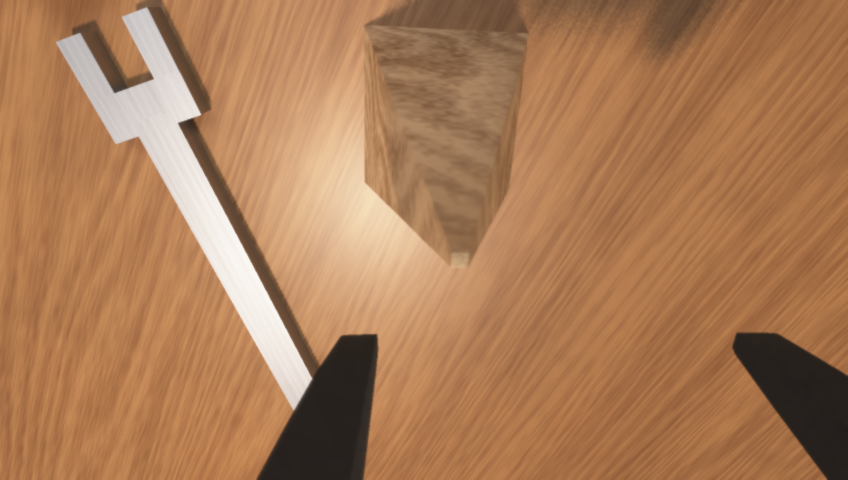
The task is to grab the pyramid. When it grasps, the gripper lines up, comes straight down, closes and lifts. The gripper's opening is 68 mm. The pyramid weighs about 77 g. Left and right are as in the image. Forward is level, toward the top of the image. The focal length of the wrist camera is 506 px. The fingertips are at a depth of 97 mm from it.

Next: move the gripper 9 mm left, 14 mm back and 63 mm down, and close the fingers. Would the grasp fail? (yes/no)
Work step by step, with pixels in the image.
Open fingertips: (369, 257) and (584, 256)
Their height above the table: 45 mm
Way in: clear.
Between the pads: nothing. They close 16 mm to the side of it.
Answer: yes

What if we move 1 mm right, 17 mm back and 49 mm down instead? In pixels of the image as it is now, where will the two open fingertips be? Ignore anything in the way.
(398, 287) and (631, 286)

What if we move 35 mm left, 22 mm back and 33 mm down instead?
(261, 332) and (514, 331)

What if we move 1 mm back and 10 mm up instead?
(373, 382) and (764, 381)

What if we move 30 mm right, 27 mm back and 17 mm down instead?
(510, 390) and (789, 389)

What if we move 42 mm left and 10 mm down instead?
(179, 312) and (504, 311)
